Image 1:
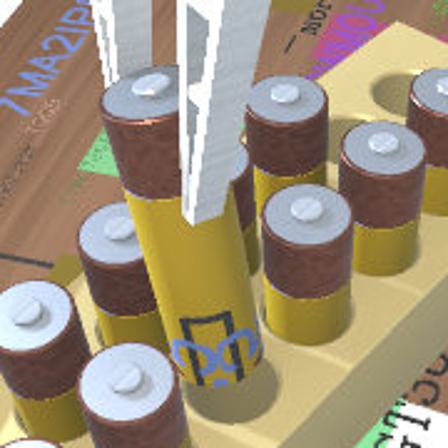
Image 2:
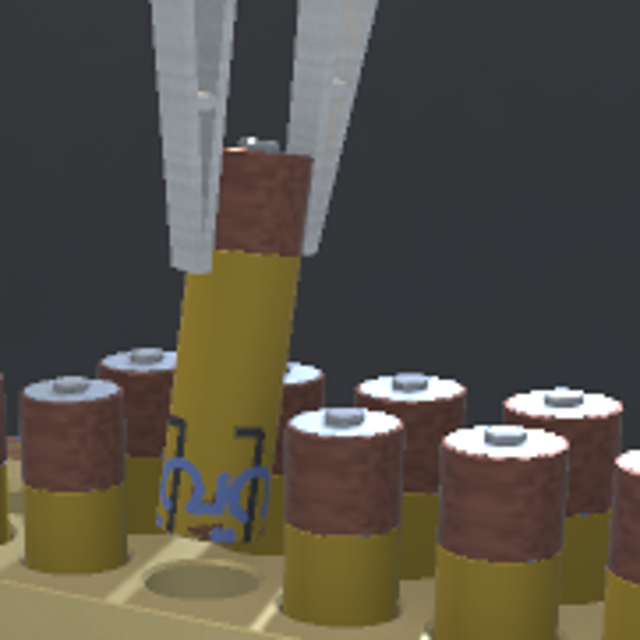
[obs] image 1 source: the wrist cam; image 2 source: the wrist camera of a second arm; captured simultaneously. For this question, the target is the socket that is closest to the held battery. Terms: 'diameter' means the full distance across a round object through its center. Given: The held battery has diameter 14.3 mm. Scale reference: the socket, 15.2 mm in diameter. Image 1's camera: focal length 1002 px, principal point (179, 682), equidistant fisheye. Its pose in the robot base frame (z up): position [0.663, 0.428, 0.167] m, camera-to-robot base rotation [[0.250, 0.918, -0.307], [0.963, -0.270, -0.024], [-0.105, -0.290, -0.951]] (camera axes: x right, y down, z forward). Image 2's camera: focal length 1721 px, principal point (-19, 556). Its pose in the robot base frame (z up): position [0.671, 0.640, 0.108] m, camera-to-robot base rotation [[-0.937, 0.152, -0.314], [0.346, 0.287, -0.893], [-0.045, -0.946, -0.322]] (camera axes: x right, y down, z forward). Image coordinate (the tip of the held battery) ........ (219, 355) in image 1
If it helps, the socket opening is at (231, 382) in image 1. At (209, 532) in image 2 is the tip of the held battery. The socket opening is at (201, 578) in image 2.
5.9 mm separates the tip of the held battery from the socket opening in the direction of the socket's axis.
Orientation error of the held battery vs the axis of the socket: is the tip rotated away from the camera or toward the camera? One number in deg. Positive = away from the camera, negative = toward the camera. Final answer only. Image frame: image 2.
-7

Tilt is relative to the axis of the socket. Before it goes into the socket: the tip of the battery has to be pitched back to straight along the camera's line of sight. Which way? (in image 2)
Away from the lens

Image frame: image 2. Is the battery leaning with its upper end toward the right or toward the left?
Its upper end is leaning toward the right.

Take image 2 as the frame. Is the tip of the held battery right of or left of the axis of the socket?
right

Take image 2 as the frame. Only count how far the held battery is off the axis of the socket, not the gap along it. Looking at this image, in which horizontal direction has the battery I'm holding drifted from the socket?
To the right.

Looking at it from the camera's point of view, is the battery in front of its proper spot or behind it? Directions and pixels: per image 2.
behind

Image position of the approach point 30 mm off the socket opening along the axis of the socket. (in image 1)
(218, 264)

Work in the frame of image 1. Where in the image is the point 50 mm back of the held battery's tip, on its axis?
(153, 90)

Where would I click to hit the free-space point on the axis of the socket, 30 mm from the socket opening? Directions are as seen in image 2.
(200, 358)

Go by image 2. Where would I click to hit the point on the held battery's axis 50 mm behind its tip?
(258, 150)

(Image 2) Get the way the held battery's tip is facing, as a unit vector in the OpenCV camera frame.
[-0.09, 0.97, 0.22]

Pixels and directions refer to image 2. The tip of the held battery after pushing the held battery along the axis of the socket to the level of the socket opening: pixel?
(209, 573)

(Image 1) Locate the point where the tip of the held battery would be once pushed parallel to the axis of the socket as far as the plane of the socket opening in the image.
(221, 376)

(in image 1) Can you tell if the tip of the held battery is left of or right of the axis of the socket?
left

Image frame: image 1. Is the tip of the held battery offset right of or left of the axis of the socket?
left
